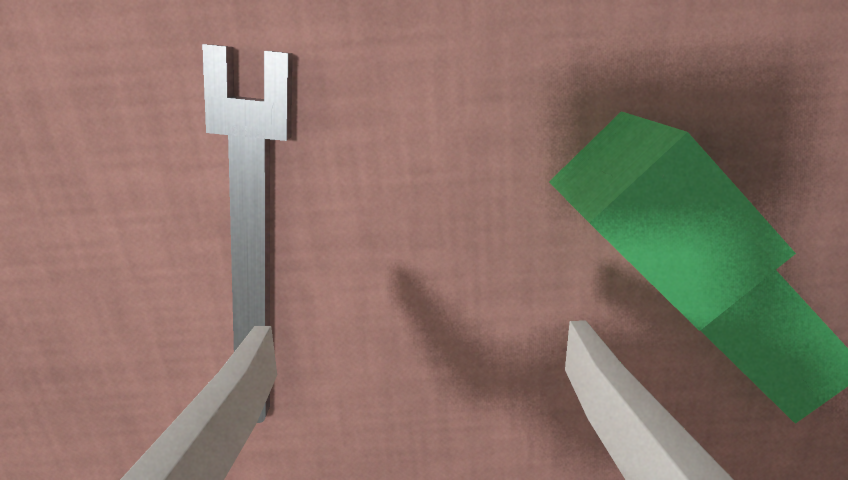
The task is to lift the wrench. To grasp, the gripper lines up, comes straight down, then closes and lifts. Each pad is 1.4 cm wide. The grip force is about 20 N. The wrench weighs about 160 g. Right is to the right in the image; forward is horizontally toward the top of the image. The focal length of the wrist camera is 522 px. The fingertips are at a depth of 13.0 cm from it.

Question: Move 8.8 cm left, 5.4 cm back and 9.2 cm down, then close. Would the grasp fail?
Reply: No

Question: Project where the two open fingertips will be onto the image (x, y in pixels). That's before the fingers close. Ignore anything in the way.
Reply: (142, 345) and (305, 342)

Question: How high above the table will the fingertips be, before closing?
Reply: 0.3 cm
